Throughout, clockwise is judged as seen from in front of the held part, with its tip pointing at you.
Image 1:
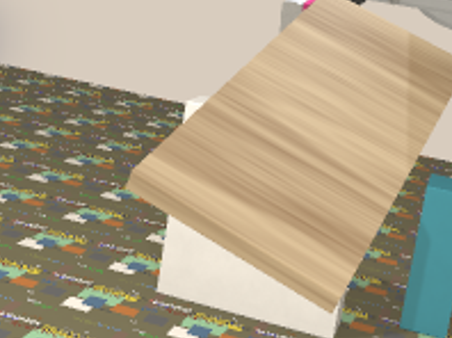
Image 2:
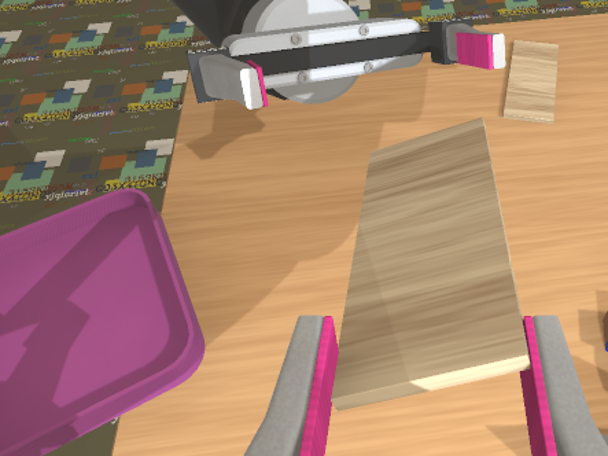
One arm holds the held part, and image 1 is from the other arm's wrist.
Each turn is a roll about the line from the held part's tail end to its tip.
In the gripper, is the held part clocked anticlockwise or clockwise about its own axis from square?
clockwise

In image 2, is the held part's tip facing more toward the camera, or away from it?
away
